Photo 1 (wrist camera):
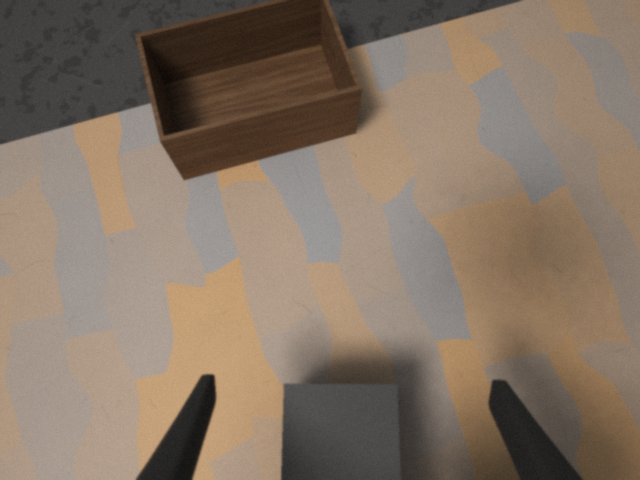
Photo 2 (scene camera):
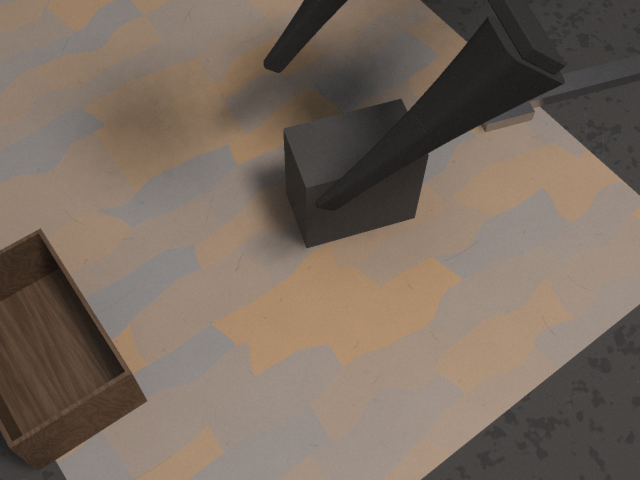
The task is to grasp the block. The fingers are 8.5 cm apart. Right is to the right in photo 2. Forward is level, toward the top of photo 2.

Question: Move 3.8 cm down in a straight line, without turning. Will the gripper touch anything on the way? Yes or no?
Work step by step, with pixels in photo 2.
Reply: Path of the gripper's tip: [295, 134] to [296, 178]
Height above the table: 7.5 cm to 3.7 cm
Nothing is in the way.
Answer: No
